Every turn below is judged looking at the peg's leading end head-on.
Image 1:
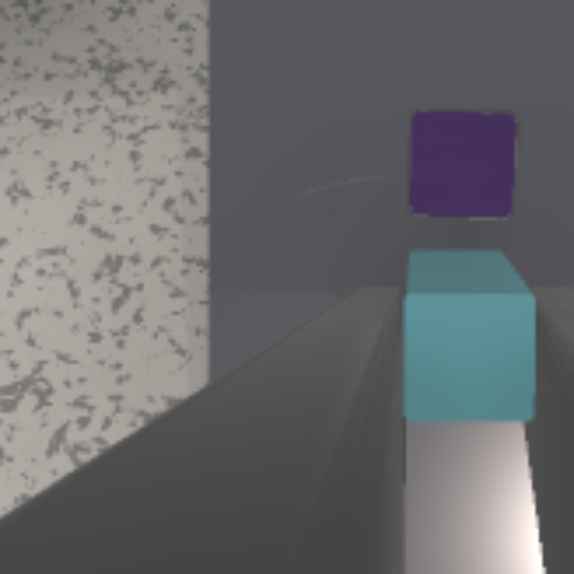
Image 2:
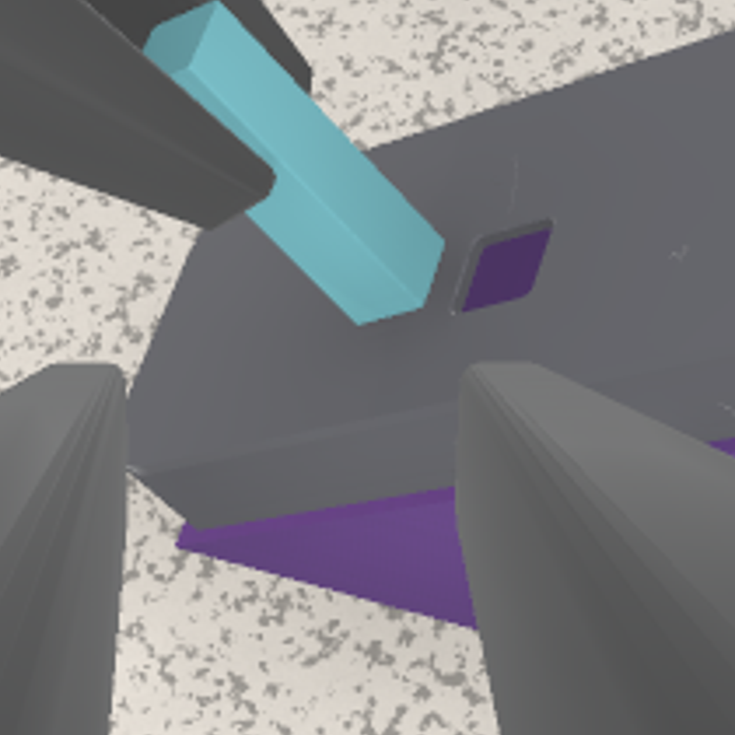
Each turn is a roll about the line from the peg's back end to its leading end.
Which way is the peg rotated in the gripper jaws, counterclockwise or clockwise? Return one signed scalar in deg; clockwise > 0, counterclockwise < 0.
0
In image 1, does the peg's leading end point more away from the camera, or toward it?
Away
